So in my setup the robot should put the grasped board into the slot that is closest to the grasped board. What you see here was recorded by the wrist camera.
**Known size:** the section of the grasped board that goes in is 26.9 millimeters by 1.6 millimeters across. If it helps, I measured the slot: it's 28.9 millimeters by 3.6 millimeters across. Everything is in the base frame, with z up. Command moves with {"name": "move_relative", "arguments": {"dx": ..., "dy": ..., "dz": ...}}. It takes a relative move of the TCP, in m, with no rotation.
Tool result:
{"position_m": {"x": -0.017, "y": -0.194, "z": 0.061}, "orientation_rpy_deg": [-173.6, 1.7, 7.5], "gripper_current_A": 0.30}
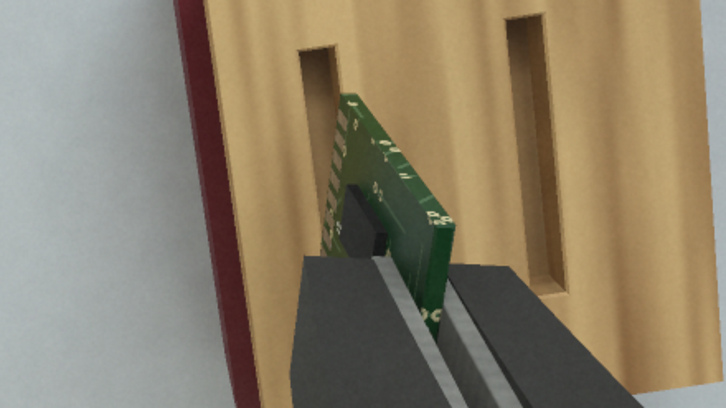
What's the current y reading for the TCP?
-0.194 m

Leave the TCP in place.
{"name": "move_relative", "arguments": {"dx": 0.000, "dy": 0.000, "dz": 0.000}}
